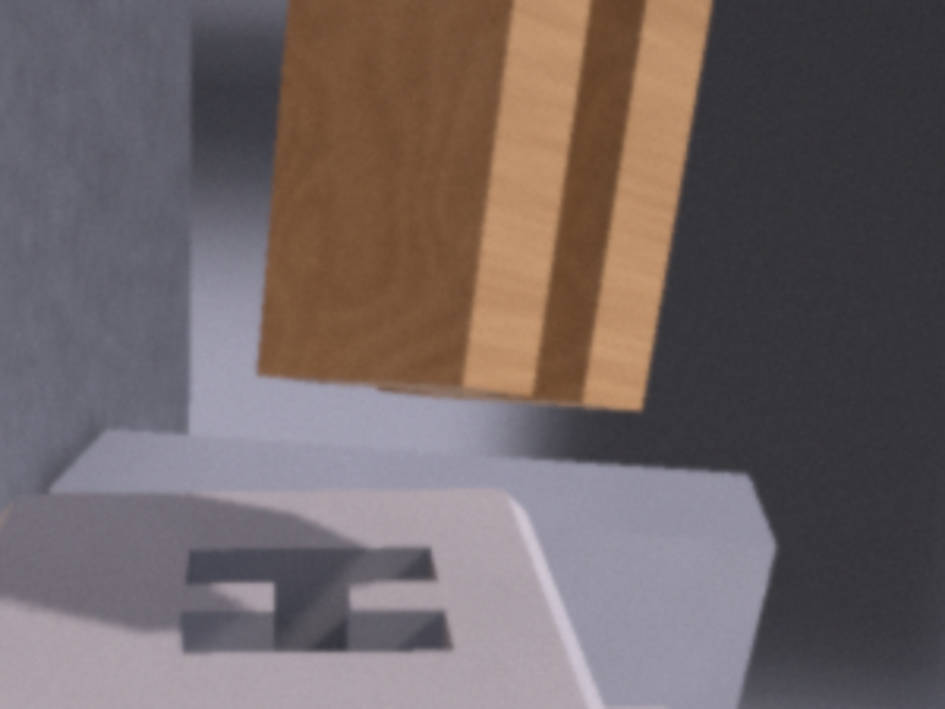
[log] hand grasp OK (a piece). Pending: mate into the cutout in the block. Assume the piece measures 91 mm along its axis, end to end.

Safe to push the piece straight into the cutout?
Not yet. Tilt the piece's tail end 5° to the left and 17° toward the viewer, pivoting on its tip. Twist it 48° anticlockwise, as seen from its tail end. Move the piece 9 mm to the left and 3 mm toward the viewer. Then slide it straight in.
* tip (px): (447, 393)
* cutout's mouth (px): (311, 596)
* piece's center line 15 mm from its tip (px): (478, 152)
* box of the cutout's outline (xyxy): [176, 547, 453, 653]
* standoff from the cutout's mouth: 14 mm
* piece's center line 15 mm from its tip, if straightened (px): (463, 150)
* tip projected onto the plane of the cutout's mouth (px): (434, 583)
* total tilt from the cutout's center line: 18°
